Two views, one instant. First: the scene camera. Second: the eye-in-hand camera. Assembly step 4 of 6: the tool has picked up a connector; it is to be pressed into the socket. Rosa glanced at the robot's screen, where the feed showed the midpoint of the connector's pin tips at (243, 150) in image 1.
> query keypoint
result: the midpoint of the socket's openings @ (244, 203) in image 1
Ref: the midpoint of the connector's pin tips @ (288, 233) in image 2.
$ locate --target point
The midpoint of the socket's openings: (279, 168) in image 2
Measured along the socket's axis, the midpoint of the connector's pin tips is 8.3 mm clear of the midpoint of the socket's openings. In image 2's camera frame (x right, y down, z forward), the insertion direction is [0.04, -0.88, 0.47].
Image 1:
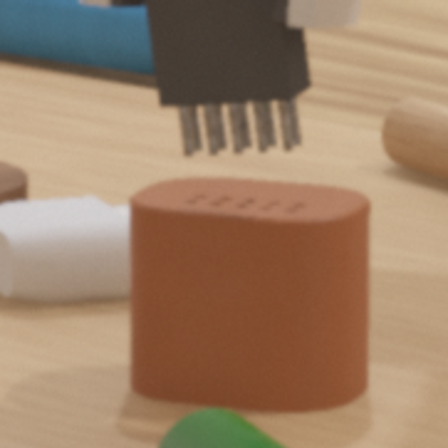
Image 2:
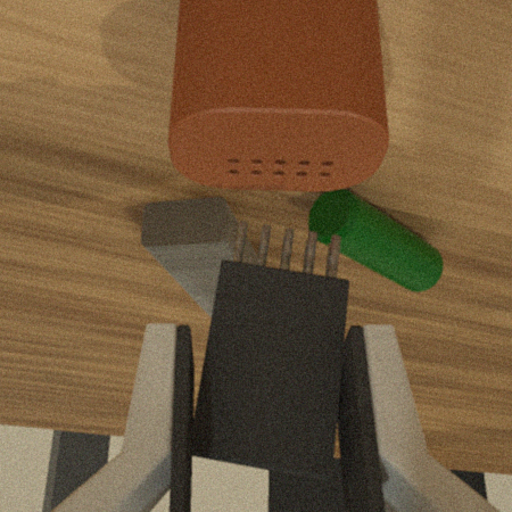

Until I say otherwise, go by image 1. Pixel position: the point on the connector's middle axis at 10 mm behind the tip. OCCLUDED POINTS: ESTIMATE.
(233, 75)
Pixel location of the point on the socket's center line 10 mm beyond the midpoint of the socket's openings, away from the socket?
(244, 129)
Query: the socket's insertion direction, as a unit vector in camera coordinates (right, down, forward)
[-0.02, 0.95, 0.32]
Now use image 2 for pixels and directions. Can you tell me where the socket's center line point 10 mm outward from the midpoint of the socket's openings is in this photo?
(279, 229)
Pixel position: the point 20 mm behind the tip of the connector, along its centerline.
(271, 365)
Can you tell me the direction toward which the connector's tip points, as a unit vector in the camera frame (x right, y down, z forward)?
[0.17, -0.89, 0.43]
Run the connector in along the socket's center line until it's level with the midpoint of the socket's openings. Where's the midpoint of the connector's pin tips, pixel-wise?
(288, 185)
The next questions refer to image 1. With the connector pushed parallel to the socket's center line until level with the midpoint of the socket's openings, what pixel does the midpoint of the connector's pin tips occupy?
(243, 212)
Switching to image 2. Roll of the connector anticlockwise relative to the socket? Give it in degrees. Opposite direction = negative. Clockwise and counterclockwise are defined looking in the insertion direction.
0
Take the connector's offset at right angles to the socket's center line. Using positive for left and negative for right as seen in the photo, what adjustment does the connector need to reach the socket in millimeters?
+1.4 mm
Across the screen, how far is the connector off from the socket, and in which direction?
1.4 mm to the right
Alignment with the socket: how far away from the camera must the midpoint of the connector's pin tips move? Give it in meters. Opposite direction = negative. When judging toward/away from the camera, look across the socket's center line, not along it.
-0.0057
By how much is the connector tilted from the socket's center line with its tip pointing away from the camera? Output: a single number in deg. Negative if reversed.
-1
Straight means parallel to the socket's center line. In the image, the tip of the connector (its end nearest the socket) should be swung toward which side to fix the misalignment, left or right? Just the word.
left
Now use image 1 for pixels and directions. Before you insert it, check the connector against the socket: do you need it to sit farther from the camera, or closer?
Farther
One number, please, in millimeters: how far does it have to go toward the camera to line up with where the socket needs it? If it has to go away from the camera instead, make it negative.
-5.8 mm
